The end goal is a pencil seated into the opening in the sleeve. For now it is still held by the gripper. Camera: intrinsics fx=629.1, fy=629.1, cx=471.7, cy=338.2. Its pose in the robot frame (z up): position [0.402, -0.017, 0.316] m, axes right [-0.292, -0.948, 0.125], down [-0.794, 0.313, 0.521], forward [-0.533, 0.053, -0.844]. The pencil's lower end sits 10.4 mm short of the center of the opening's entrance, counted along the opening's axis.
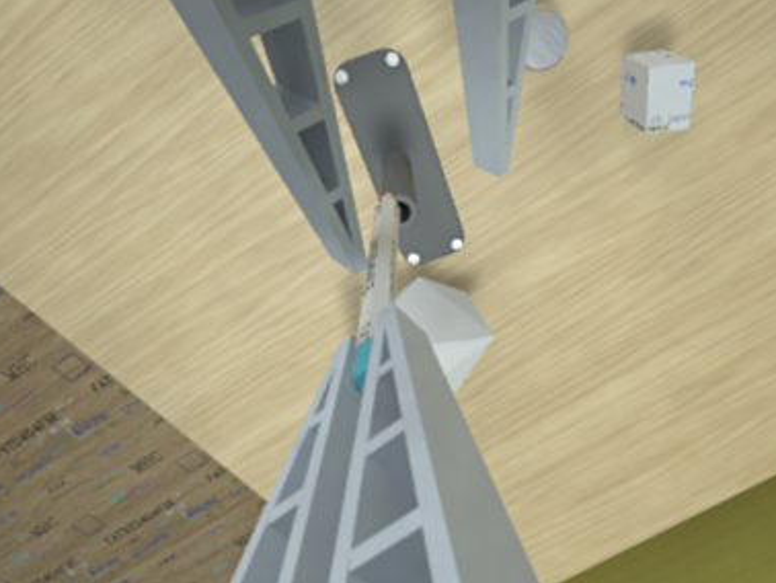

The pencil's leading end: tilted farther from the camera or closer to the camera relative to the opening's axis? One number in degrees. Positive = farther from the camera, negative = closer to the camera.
-2
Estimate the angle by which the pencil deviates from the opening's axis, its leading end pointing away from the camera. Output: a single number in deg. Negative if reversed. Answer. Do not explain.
-2
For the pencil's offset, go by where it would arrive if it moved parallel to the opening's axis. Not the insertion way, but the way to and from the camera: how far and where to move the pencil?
12.0 mm farther from the camera
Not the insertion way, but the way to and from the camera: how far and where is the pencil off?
12.0 mm too close to the camera
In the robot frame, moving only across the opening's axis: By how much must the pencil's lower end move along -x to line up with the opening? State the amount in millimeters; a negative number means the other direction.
12.6
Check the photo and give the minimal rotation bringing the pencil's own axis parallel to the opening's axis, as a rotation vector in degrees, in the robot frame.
[3, 1, 0]
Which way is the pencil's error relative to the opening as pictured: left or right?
Left
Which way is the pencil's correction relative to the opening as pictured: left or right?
Right
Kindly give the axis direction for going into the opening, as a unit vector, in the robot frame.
[0.00, 0.00, -1.00]
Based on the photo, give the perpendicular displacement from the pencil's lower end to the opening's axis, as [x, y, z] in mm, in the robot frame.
[-12.6, 0.0, 0.0]
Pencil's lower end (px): x=388, y=192
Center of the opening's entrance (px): x=399, y=212
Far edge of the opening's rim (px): x=400, y=223
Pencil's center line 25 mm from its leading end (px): x=386, y=217
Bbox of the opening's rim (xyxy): [387, 201, 411, 223]
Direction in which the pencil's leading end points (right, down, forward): [-0.08, -0.55, 0.83]
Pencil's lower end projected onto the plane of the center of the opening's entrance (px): x=388, y=183
